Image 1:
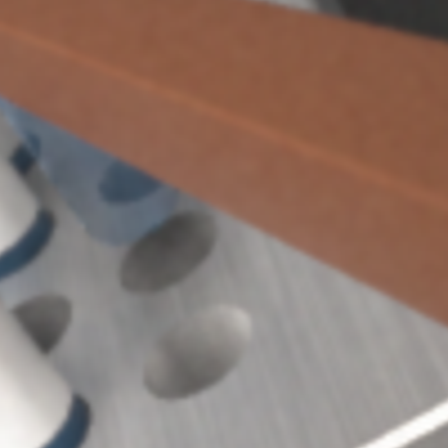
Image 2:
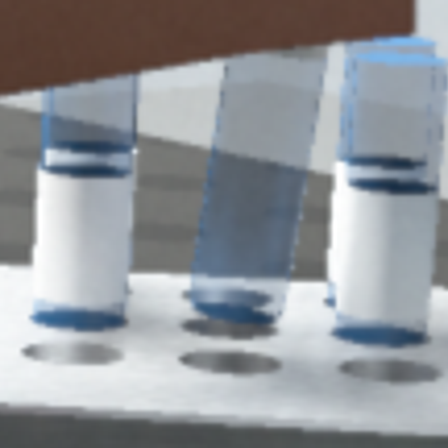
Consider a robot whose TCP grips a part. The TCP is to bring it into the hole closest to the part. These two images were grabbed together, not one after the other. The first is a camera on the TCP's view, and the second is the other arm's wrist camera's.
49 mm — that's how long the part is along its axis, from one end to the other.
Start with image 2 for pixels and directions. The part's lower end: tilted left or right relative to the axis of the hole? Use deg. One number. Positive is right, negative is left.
-6
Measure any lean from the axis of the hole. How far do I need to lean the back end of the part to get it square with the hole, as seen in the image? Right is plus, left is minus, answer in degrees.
-6°
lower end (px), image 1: (139, 214)
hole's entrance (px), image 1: (168, 251)
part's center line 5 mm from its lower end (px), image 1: (107, 169)
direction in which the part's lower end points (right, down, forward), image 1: [0.55, 0.79, 0.26]
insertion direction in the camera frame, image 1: [0.55, 0.76, 0.35]
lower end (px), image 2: (234, 313)
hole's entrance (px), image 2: (231, 362)
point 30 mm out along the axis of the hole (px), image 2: (252, 34)
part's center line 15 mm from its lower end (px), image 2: (261, 152)
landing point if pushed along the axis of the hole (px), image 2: (231, 361)
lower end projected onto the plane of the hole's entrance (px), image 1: (166, 252)
